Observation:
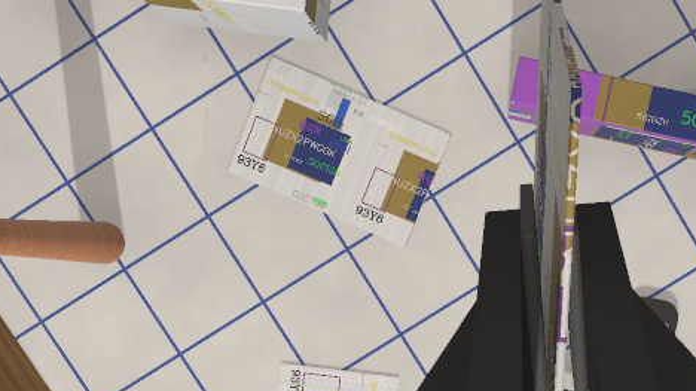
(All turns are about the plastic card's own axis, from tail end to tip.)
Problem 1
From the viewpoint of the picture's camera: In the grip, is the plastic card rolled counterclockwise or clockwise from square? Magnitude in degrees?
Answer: Clockwise, 7 degrees
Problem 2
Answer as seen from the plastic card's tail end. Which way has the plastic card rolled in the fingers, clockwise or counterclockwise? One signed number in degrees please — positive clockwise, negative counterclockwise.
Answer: 7
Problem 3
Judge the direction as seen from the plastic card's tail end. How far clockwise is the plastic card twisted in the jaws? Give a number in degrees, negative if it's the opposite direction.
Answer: 7
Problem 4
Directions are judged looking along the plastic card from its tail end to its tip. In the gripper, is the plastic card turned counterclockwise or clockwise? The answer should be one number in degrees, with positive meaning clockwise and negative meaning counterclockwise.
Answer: 7
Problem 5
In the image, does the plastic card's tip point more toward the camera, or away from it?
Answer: Away
